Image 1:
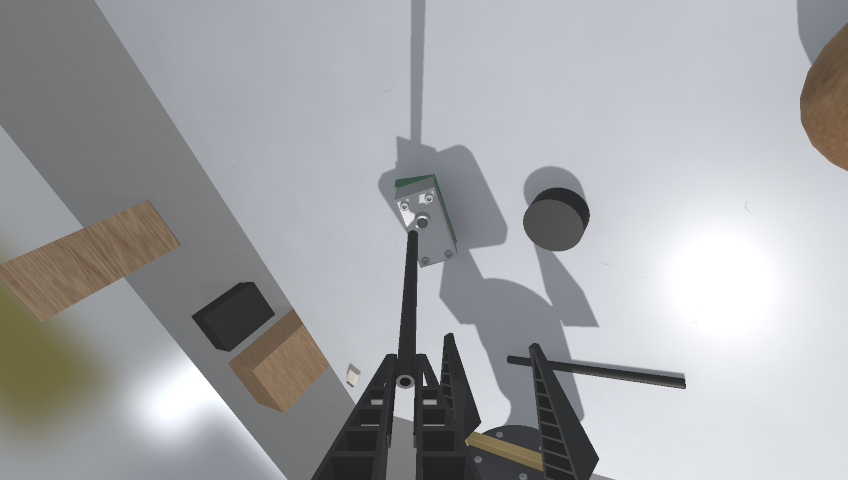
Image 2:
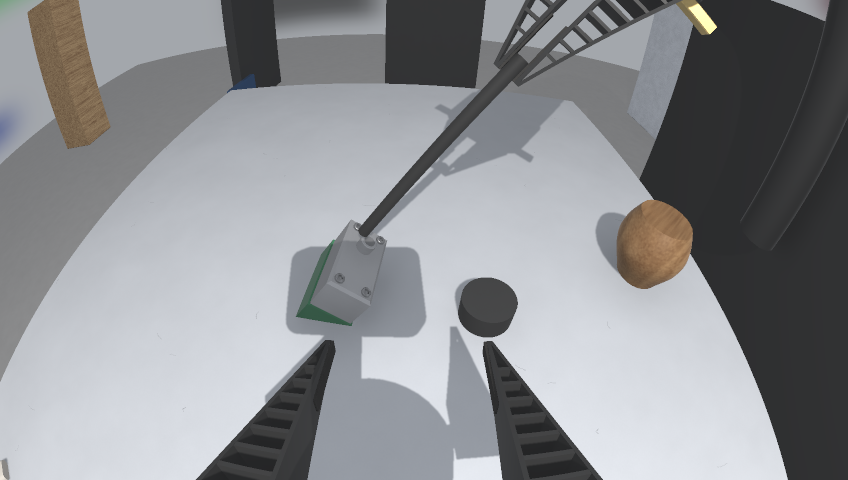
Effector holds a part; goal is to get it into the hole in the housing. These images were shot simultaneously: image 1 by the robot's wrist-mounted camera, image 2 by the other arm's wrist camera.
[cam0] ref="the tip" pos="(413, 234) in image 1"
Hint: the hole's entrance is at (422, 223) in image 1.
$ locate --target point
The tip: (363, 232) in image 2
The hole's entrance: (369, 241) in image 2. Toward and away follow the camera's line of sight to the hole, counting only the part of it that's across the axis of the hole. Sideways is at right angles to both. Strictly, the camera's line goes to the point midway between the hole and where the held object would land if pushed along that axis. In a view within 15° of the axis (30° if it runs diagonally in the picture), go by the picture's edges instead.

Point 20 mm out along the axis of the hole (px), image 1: (422, 235)
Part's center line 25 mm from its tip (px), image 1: (412, 251)
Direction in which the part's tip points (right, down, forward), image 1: [-0.01, -0.41, 0.91]
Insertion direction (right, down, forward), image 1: [0.00, -0.42, 0.91]
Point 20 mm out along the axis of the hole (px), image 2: (387, 221)
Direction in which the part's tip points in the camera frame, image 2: [-0.60, 0.56, 0.58]
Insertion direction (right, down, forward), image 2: [-0.59, 0.55, 0.59]
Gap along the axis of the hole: 6.7 mm
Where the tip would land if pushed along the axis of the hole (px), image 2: (357, 238)
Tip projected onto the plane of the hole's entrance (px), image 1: (413, 230)

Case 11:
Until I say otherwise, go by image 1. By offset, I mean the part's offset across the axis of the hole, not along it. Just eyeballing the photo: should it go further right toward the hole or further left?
It should go further right.

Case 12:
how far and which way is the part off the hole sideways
5.8 mm left

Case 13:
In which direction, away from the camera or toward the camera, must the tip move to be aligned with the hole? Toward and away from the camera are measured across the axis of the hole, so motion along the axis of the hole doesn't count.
Toward

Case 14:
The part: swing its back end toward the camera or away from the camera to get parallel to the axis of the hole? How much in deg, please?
Away, 1 degree
